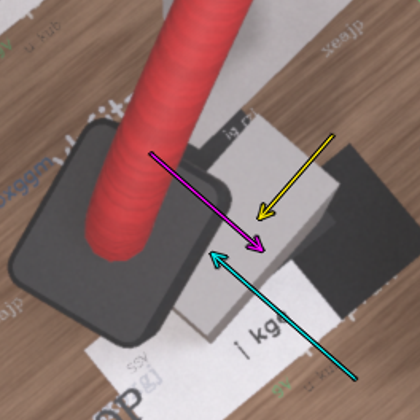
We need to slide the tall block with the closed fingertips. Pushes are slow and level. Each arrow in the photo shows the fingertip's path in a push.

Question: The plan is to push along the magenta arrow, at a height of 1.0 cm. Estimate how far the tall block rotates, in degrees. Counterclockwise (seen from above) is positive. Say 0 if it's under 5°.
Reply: -50
